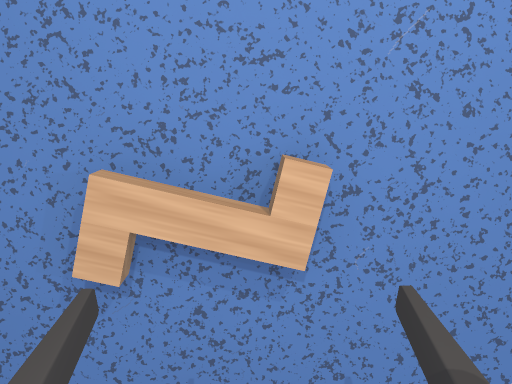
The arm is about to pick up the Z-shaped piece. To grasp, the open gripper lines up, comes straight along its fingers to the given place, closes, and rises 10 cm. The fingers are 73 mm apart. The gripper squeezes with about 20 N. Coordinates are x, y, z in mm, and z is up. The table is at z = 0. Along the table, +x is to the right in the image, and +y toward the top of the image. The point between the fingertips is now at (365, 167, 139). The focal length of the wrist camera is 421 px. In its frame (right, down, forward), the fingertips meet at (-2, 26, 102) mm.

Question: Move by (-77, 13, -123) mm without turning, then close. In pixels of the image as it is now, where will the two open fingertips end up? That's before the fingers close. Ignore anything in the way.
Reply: (27, 172) and (169, 171)

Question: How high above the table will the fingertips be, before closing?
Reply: 16 mm

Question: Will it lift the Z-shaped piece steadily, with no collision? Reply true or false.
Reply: false
